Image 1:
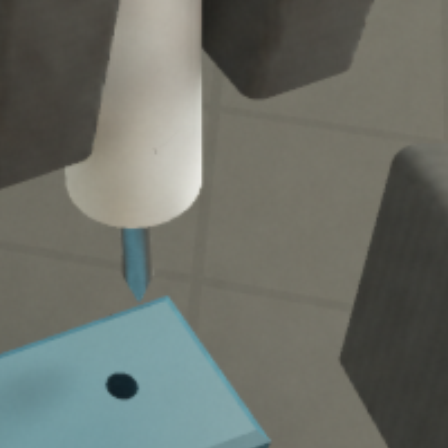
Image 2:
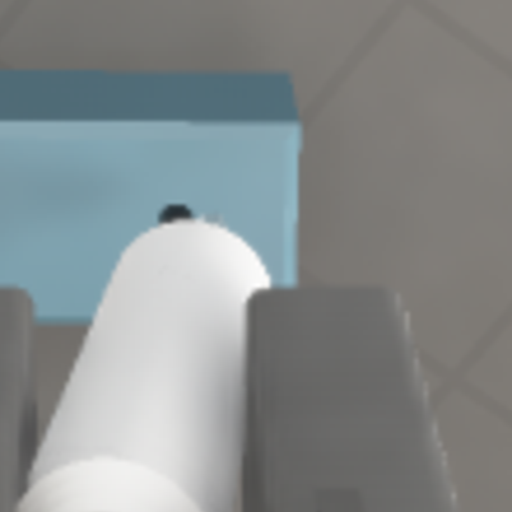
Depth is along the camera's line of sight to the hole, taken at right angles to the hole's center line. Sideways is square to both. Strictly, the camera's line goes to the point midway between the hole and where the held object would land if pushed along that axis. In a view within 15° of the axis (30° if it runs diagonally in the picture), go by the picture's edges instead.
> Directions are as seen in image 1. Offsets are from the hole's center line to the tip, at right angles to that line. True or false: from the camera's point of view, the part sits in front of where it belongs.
False

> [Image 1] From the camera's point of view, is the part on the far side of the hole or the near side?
The far side

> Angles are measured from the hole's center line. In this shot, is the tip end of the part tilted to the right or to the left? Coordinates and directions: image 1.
It's tilted to the right.

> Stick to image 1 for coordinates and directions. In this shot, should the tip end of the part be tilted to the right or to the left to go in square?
It should be tilted to the left.
